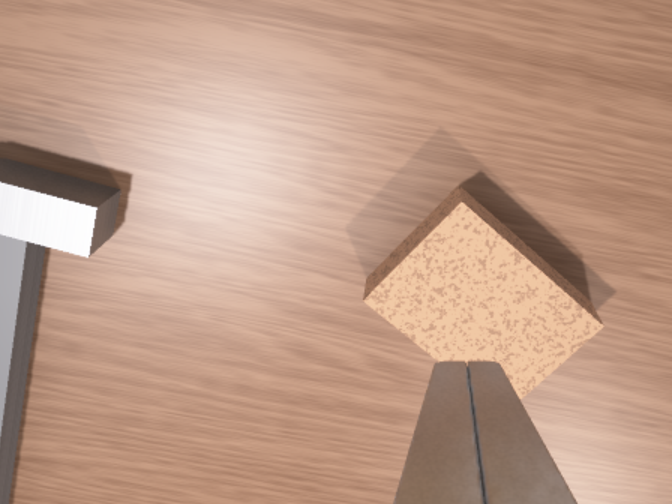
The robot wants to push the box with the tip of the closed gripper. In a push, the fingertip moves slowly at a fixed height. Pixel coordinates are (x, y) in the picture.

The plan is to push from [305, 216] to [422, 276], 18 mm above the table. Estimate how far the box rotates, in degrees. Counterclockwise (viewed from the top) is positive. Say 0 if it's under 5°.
0
